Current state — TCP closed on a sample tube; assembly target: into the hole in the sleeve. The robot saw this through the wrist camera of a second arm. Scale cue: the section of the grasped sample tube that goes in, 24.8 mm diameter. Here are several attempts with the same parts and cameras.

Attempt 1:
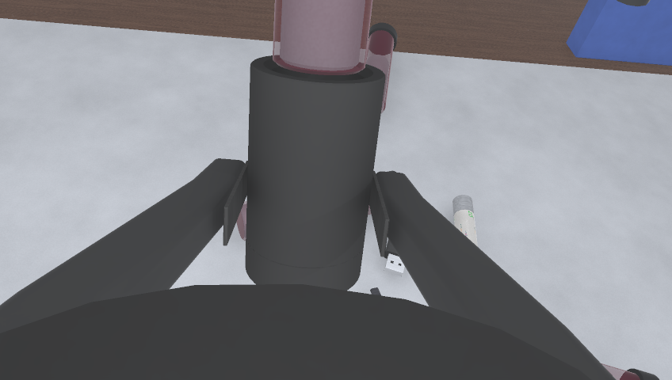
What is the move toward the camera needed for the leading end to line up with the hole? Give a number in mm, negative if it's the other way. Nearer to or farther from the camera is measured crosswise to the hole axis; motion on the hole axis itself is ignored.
0

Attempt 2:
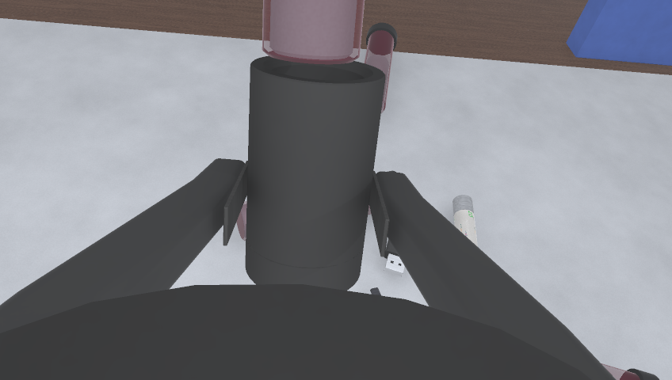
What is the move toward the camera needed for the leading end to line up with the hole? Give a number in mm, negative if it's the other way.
-5

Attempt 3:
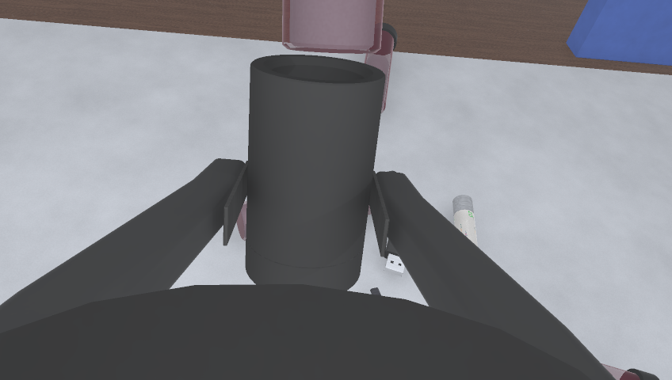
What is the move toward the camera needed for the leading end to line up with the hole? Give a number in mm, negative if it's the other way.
-7

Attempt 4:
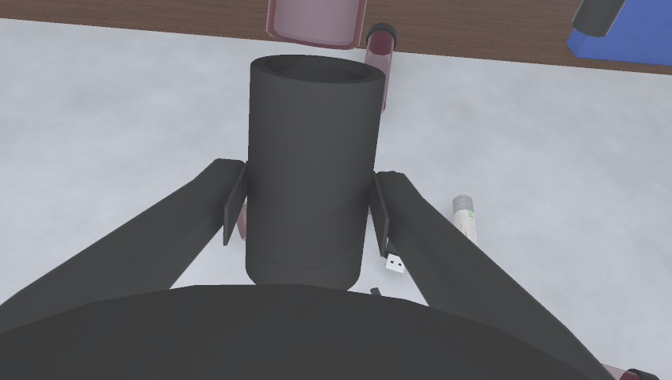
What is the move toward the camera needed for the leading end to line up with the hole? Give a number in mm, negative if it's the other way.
1

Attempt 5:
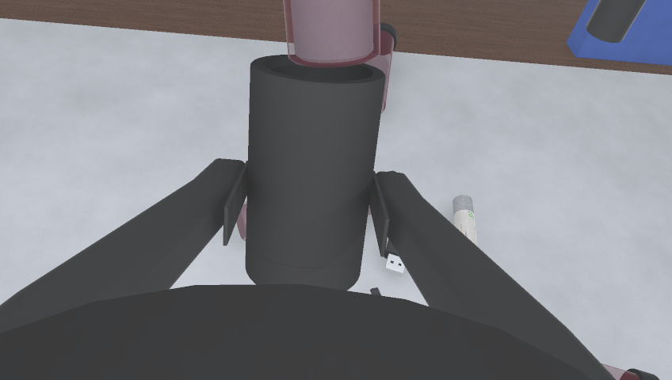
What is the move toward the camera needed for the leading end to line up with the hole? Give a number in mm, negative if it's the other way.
2

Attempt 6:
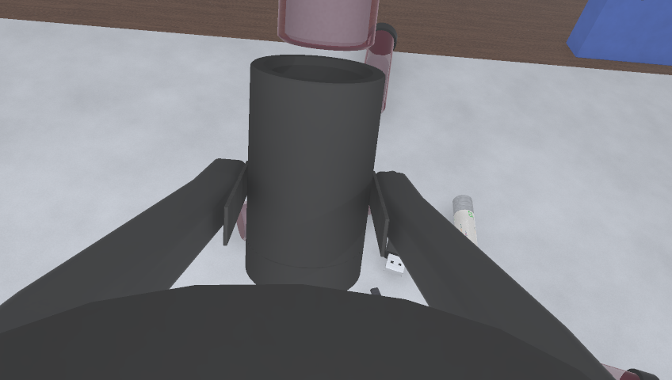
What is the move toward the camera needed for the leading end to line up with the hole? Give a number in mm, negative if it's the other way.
-4

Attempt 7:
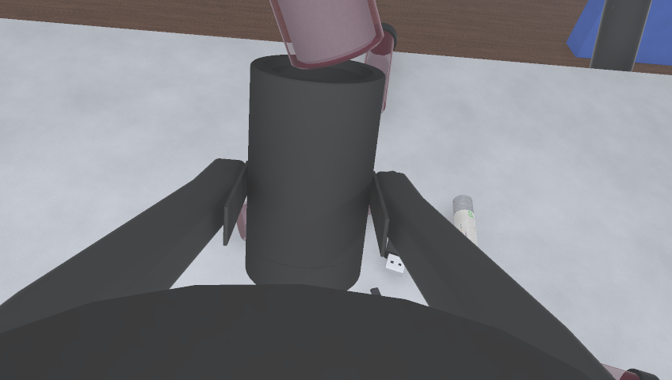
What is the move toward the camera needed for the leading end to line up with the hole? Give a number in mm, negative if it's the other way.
-4

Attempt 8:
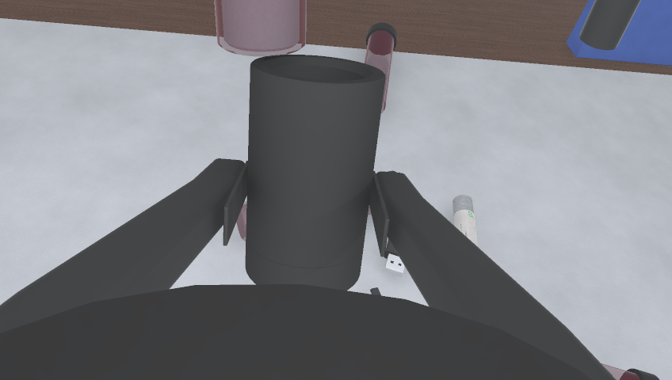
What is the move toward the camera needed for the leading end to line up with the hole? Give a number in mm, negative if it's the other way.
12
